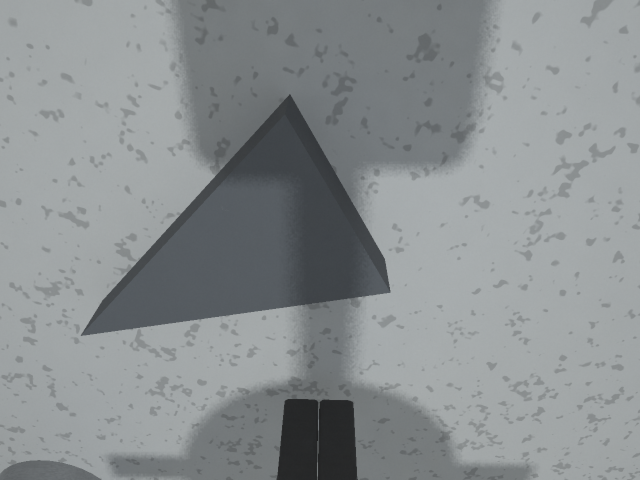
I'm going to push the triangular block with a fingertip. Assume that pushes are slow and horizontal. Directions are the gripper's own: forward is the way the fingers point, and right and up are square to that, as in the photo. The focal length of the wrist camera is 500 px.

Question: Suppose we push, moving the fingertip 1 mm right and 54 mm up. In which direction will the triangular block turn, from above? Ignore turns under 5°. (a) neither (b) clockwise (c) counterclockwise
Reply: c
